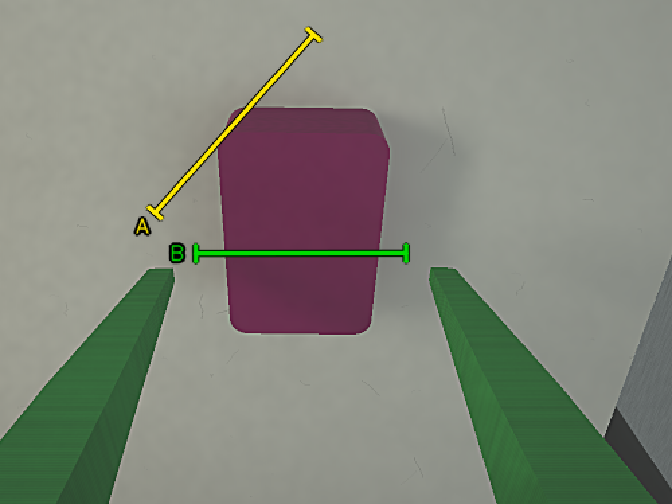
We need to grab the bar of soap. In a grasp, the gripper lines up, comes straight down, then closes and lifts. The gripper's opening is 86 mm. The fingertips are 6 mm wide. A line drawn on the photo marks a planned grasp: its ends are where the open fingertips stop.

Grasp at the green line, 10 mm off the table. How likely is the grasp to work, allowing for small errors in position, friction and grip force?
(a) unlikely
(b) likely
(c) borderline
b
